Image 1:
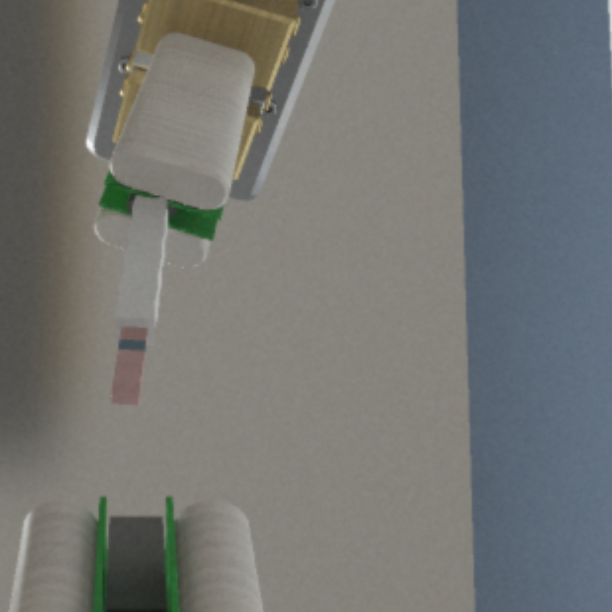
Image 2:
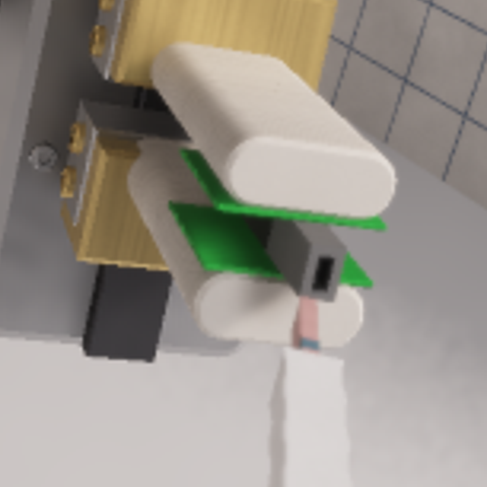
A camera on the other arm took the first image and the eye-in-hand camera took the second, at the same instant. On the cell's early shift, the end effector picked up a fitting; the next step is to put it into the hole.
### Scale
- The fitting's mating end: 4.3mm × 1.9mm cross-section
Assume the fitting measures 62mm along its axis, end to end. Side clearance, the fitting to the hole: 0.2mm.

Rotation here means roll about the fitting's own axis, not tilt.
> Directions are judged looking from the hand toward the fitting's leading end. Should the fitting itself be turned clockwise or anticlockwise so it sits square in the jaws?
Anticlockwise
